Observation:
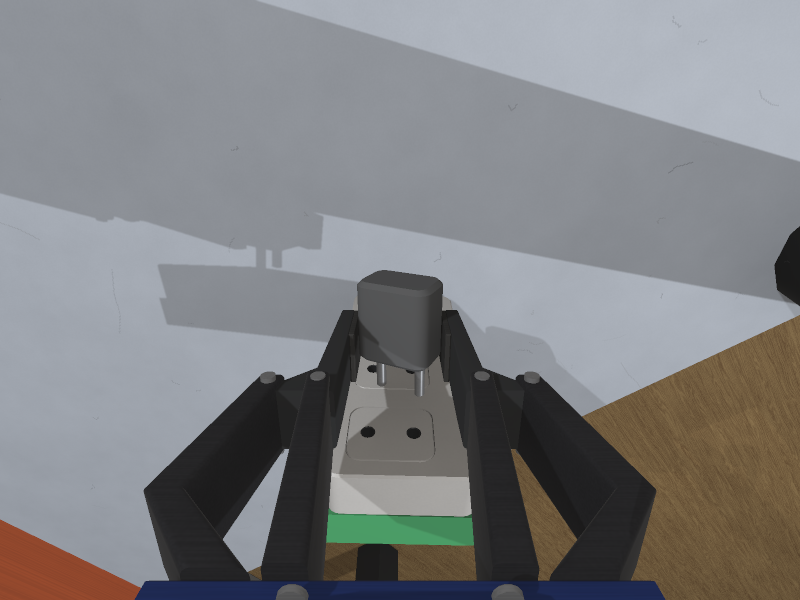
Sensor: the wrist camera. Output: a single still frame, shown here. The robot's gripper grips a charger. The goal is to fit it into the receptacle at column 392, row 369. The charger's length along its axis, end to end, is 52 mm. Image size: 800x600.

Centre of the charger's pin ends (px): (400,389)
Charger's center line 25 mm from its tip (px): (400,339)
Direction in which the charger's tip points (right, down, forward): [0.00, 0.94, 0.35]
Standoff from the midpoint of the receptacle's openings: 3.7 mm
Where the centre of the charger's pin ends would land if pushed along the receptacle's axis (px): (399,395)
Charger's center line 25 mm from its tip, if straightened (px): (402,345)

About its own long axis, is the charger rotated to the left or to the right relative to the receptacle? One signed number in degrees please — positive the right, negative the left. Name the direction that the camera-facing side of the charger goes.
-26.2

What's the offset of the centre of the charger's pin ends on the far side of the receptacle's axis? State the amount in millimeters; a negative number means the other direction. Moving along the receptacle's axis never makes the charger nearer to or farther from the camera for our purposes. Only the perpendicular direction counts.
-18.2

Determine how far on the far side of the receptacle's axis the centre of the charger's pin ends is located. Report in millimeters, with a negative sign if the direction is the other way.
-18.2

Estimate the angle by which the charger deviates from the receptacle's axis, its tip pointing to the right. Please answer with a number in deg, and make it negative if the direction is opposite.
2.1

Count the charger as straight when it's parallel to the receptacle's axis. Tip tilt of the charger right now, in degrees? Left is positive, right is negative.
-2.1°

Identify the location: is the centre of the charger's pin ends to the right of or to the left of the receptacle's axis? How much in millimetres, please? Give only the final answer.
Right, 3.9 mm

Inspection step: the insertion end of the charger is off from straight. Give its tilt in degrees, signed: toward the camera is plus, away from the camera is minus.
10.3°

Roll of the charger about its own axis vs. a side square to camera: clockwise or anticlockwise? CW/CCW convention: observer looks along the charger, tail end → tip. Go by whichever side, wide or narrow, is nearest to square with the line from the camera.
Clockwise

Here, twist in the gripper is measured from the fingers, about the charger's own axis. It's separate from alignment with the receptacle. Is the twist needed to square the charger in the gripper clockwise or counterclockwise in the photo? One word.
counterclockwise
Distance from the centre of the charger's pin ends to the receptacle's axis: 18.6 mm
